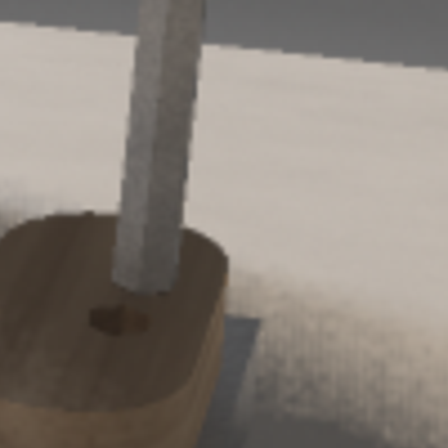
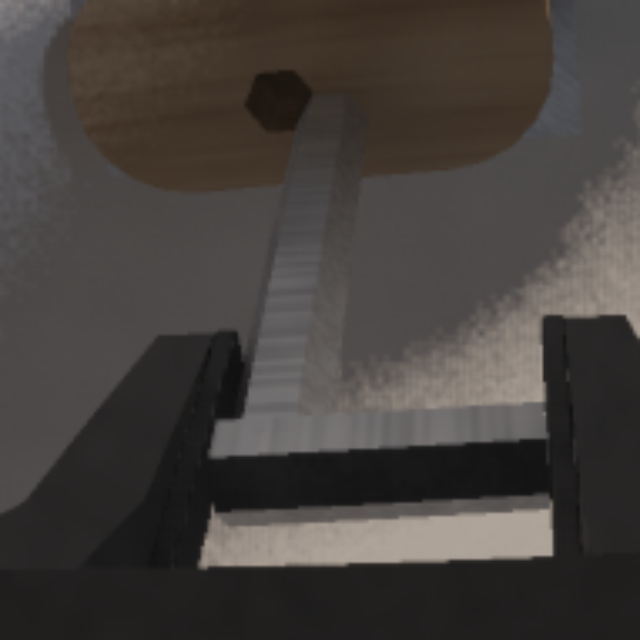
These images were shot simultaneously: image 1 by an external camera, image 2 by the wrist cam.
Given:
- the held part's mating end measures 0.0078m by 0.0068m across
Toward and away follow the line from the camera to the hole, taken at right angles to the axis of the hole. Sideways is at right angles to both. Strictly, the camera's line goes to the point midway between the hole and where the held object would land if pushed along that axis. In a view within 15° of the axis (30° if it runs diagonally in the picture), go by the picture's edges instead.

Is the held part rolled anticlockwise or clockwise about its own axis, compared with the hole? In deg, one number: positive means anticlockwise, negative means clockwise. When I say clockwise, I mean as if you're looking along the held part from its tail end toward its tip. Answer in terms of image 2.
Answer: -2

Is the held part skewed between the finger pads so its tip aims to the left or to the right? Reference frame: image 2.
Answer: left

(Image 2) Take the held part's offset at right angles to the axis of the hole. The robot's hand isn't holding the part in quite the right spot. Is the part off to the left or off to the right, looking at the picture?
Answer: It's off to the right.

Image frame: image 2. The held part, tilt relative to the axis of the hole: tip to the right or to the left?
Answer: left
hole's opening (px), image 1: [118, 320]
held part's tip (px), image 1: [143, 284]
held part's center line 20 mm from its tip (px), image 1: [161, 120]
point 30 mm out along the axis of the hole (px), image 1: [134, 72]
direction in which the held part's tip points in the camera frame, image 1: [-0.08, 0.93, 0.37]
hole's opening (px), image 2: [280, 101]
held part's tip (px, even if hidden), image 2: [333, 119]
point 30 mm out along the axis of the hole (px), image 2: [230, 240]
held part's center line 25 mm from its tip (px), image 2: [311, 242]
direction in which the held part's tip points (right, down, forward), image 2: [-0.09, -0.62, 0.78]
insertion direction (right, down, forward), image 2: [-0.06, -0.59, 0.80]
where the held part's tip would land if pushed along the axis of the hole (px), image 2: [335, 111]
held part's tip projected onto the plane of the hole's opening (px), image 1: [142, 301]

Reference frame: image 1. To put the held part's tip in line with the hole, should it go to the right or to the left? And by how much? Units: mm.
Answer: 3 mm left

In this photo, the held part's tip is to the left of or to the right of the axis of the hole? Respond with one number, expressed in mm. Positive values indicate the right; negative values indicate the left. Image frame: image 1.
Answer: 3
